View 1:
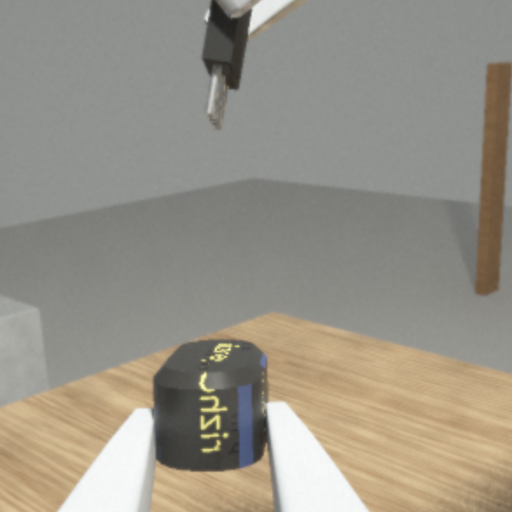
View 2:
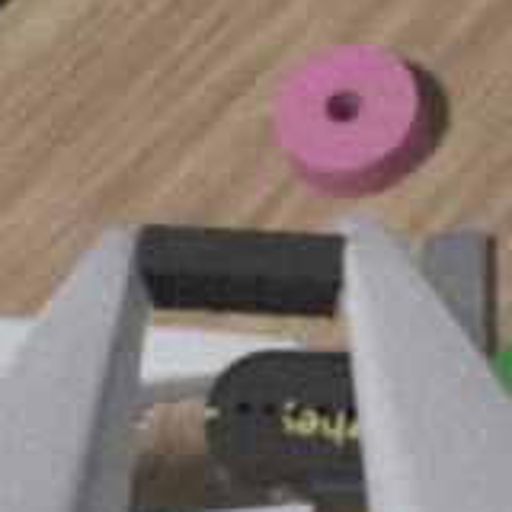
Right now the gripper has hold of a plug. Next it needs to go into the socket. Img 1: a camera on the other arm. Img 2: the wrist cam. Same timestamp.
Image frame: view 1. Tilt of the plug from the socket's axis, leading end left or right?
Left

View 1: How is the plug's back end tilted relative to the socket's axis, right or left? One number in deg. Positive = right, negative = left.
11.4

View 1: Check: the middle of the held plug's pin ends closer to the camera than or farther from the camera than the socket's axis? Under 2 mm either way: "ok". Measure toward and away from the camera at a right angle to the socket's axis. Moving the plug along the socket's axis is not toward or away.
ok

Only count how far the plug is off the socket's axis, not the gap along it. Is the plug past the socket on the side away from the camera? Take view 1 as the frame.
No

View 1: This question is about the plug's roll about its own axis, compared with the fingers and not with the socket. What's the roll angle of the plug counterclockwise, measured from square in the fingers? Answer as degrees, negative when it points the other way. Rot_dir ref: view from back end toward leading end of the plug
-6.2

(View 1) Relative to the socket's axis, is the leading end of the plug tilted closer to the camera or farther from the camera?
Closer

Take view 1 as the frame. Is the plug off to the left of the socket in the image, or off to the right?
It's off to the right.

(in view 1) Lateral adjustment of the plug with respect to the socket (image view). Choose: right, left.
Left
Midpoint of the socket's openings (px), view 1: [208, 358]
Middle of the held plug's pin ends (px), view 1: [213, 121]
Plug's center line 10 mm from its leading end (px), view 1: [223, 60]
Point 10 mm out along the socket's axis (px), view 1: [206, 301]
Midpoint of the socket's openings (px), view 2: [297, 409]
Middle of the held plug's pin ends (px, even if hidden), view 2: [247, 307]
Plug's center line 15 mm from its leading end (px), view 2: [244, 277]
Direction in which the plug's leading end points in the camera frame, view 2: [0.01, 0.33, 0.95]
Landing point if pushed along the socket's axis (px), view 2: [286, 425]
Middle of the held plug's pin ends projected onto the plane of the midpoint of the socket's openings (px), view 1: [219, 360]

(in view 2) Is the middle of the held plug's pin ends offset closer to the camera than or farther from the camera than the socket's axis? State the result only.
Closer

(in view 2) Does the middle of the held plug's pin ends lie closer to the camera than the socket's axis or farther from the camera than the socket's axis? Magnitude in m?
0.002 m closer

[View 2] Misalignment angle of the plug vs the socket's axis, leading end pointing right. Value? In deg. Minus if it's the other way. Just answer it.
-2.9
